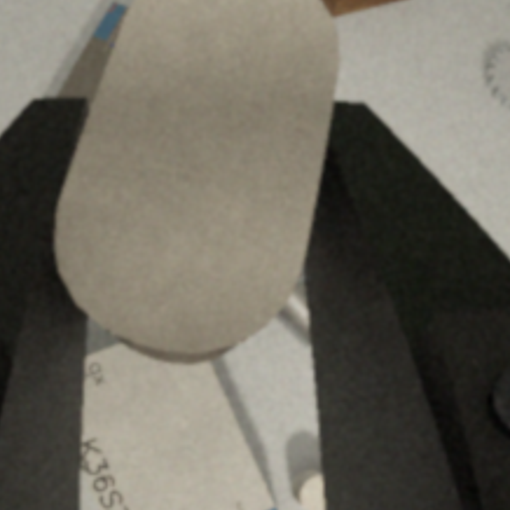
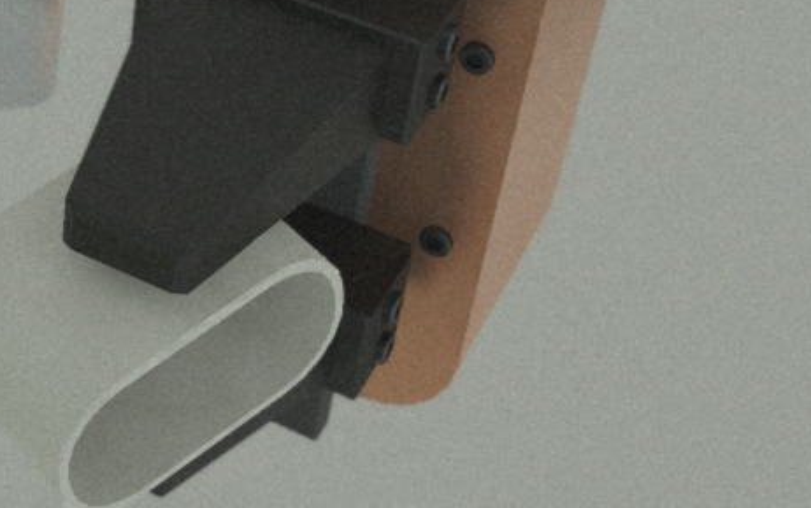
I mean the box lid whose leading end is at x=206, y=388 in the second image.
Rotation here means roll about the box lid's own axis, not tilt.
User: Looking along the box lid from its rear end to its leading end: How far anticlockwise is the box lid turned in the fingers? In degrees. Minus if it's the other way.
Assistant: -14
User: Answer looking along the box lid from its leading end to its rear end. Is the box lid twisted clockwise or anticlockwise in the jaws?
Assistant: Anticlockwise
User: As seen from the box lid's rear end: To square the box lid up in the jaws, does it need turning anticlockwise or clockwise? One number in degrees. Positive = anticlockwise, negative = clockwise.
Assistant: +14
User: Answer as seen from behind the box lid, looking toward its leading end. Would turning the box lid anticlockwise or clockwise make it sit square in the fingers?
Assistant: Anticlockwise
